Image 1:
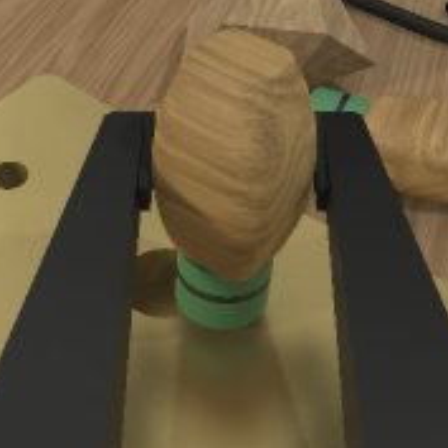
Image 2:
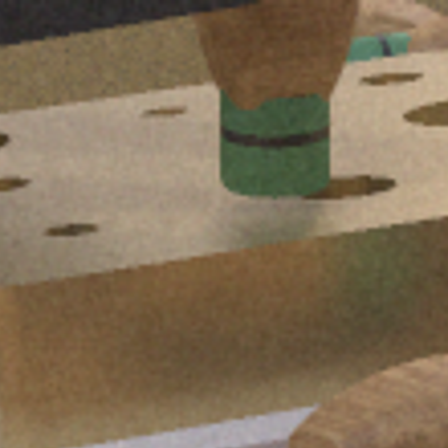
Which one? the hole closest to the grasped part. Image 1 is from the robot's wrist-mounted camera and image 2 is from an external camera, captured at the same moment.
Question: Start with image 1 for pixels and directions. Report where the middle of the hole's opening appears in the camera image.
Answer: (165, 282)
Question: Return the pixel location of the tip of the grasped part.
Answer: (221, 297)
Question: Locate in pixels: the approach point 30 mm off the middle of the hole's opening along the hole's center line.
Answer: (159, 180)
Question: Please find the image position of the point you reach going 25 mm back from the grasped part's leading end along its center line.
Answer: (230, 201)
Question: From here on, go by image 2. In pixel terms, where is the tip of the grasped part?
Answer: (275, 182)
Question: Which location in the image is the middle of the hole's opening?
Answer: (342, 187)
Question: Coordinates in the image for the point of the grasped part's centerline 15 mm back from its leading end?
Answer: (275, 84)
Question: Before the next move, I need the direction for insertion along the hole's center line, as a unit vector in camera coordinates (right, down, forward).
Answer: [0.09, 0.90, 0.43]
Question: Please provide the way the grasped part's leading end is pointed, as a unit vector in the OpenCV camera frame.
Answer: [0.02, 0.85, 0.52]
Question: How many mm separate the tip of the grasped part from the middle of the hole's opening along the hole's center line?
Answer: 3 mm
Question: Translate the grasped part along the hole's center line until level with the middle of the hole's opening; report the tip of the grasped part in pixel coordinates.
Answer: (276, 201)
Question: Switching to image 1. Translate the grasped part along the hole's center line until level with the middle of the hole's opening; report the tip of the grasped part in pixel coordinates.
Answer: (221, 305)
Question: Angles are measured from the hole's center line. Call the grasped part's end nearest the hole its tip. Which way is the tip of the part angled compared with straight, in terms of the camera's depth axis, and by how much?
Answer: Toward the camera, 6.4°
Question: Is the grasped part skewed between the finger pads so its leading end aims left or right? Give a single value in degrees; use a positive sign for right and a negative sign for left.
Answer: -3.7
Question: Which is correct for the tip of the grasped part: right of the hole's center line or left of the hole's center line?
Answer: Right
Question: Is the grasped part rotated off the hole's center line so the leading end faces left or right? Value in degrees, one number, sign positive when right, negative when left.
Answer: -3.0
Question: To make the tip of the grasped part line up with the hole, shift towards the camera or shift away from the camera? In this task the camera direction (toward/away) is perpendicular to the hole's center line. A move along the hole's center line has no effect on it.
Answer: Away
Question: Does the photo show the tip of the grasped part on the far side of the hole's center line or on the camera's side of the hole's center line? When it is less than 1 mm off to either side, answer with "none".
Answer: Camera's side
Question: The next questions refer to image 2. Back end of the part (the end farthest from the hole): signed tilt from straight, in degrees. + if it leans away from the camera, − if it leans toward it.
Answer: -5.9°
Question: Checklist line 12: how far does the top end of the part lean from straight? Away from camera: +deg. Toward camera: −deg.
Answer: -5.9°
